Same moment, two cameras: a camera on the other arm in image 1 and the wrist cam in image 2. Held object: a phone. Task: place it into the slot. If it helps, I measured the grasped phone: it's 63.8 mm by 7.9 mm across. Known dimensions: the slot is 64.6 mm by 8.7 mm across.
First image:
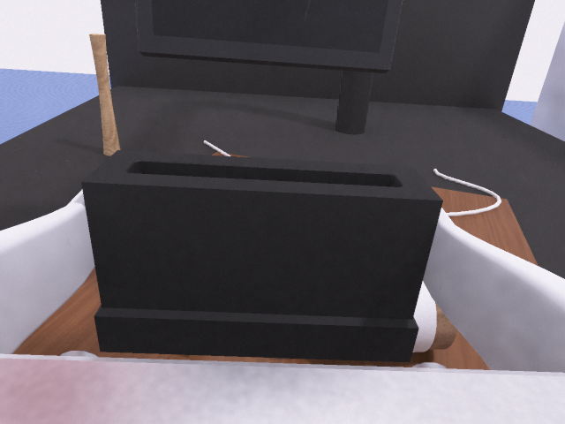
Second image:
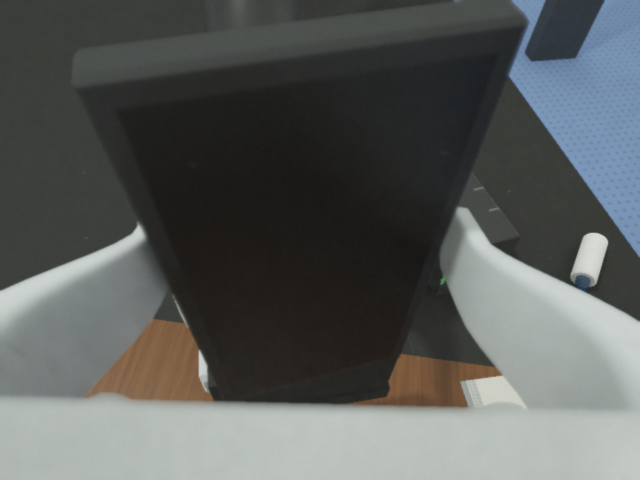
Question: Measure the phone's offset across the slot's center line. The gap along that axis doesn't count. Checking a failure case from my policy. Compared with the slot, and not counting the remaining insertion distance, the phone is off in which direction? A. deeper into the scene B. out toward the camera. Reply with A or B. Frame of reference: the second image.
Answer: B
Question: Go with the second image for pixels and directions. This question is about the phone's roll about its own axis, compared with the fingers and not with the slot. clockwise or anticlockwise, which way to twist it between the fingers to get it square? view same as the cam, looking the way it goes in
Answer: clockwise
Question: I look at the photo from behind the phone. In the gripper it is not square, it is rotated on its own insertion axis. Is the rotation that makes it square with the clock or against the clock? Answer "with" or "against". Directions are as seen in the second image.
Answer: with
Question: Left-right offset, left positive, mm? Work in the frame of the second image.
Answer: -4.4 mm
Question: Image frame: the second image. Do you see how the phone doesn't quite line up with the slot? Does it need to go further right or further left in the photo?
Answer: It needs to go further left.
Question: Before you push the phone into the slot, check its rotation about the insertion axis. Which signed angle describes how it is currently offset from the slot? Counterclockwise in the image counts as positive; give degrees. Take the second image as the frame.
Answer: +5°
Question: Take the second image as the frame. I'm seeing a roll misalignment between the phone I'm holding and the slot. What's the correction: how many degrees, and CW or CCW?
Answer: 5° CW
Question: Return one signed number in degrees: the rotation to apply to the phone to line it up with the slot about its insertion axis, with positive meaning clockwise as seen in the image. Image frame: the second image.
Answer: 5
